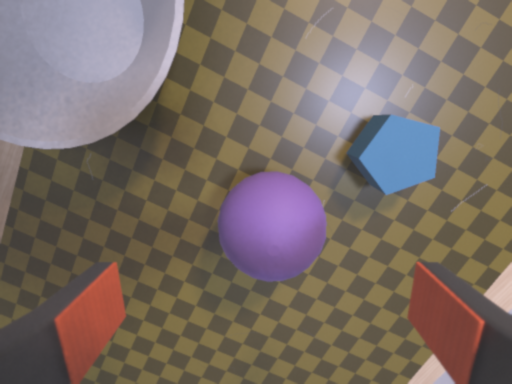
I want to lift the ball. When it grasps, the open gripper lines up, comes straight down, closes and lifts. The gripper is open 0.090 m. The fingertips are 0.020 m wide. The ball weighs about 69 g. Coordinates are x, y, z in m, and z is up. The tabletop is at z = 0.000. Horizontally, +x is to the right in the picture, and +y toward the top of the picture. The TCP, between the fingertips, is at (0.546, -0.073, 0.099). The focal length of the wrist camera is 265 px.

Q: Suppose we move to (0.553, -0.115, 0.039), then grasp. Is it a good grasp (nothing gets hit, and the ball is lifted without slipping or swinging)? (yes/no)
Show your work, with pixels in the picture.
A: Open fingertips: (196, 286) and (354, 287)
Their height above the table: 0.039 m
Way in: clear.
The fingers overlap it by 0.009 m from their tips.
They only catch its edge, so the first finger pushes it aside.
Answer: no

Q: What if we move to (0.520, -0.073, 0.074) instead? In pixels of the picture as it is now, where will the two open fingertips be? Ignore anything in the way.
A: (88, 250) and (309, 250)

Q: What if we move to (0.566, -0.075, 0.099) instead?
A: (184, 294) and (476, 295)
